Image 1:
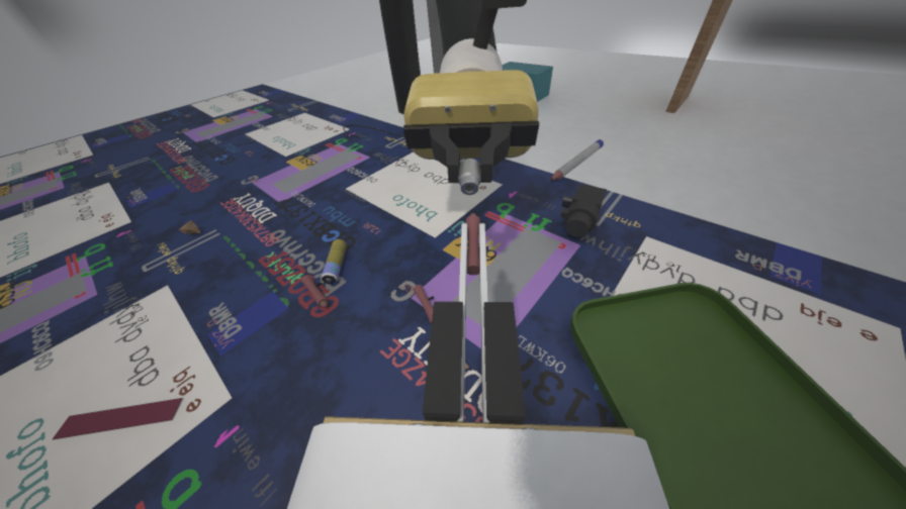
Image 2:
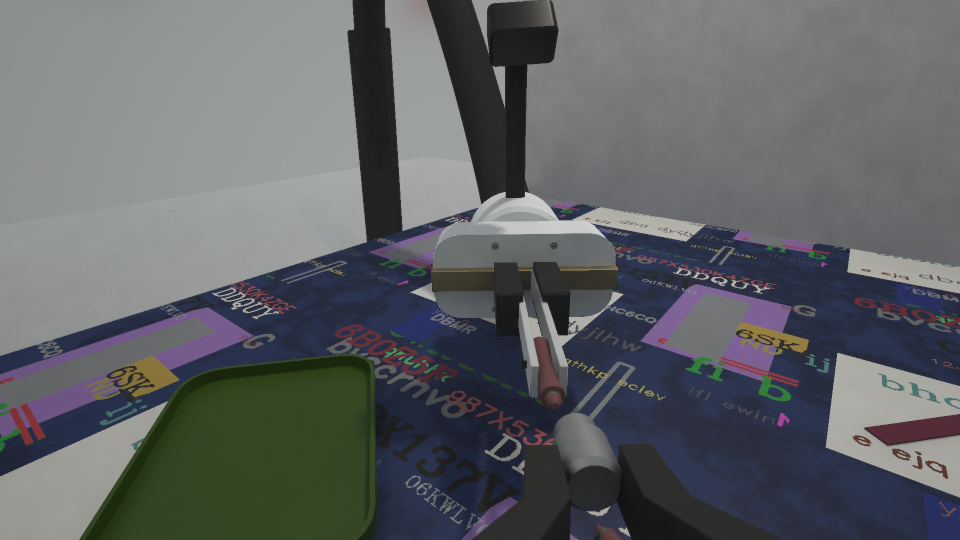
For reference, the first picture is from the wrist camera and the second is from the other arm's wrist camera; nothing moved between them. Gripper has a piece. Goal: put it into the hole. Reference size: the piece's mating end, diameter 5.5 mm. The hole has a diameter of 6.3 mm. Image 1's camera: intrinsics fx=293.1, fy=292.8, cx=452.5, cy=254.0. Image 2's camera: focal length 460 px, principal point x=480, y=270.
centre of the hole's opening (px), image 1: x=469, y=188
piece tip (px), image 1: x=473, y=214
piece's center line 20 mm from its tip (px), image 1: x=473, y=237
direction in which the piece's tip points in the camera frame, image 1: [0.04, -0.77, 0.64]
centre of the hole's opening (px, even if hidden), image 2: x=574, y=431
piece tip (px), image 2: x=555, y=406
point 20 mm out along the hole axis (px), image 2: x=563, y=397
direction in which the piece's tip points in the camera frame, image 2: [-0.01, 0.29, -0.96]
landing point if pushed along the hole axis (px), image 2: x=565, y=442
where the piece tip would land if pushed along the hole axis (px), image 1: x=473, y=192
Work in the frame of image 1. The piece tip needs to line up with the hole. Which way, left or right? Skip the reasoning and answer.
left
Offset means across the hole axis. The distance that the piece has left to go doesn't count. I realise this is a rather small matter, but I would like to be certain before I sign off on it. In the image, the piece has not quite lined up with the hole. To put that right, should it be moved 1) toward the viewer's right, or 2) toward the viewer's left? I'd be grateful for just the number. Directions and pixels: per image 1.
2
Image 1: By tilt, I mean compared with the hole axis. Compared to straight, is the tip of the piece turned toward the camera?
No
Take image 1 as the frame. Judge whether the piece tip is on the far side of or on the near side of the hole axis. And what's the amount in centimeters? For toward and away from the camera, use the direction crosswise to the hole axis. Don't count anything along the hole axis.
0.37 cm to the far side
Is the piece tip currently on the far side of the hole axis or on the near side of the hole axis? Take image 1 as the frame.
far side
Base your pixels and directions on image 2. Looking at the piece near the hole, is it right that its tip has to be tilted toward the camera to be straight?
Yes
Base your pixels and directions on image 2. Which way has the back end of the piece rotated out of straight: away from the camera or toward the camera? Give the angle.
Toward the camera, 3.9°
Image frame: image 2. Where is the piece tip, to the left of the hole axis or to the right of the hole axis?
left
